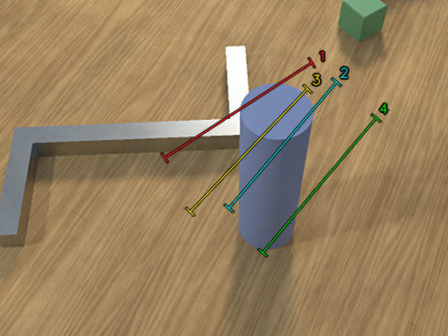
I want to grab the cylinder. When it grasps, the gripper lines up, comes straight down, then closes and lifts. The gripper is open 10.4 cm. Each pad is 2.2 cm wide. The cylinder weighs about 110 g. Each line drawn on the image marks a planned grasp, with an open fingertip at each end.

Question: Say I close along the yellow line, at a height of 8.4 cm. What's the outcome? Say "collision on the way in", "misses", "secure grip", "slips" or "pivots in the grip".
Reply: secure grip
